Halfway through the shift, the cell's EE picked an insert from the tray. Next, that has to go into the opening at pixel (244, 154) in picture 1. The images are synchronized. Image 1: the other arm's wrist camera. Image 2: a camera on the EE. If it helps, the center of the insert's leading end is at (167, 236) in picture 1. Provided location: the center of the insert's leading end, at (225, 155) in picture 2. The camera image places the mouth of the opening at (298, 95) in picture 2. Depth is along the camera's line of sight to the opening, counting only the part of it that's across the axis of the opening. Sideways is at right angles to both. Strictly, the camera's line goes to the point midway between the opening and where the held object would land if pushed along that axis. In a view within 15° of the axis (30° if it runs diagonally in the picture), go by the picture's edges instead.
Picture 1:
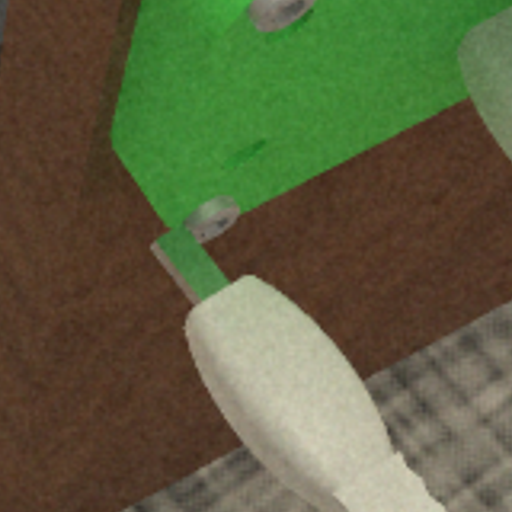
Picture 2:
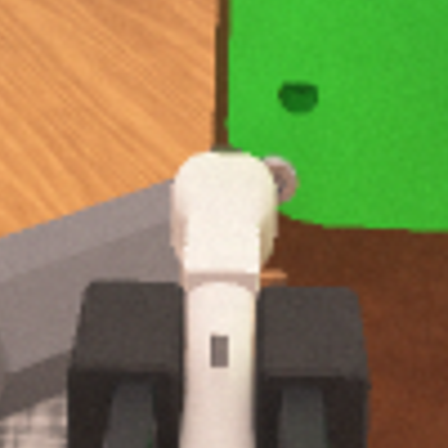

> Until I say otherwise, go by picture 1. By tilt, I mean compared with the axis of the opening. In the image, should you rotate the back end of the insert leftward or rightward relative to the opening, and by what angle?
Leftward, 3°

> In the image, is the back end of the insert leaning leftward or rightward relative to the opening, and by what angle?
Rightward, 3°

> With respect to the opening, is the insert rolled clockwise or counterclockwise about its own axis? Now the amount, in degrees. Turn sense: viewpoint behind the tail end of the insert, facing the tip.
Hard to tell from this view: somewhere between 28° clockwise and 4° counterclockwise. A closer look or another angle would help.

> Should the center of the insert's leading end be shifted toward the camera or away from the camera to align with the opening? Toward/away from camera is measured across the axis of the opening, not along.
toward
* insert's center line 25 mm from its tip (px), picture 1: (333, 451)
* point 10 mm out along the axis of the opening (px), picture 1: (306, 241)
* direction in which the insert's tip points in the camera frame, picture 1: [-0.52, -0.74, 0.42]
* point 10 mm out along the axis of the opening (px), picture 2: (295, 123)
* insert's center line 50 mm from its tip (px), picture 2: (220, 336)
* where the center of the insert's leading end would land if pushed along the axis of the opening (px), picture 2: (225, 151)
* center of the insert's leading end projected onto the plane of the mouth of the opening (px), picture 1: (160, 225)
